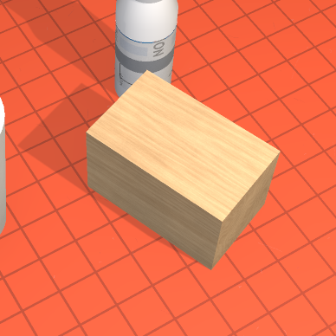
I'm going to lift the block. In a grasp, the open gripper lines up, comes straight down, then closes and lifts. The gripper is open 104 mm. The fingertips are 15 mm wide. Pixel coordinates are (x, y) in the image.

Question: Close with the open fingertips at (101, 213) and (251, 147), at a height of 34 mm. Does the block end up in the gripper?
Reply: Yes.
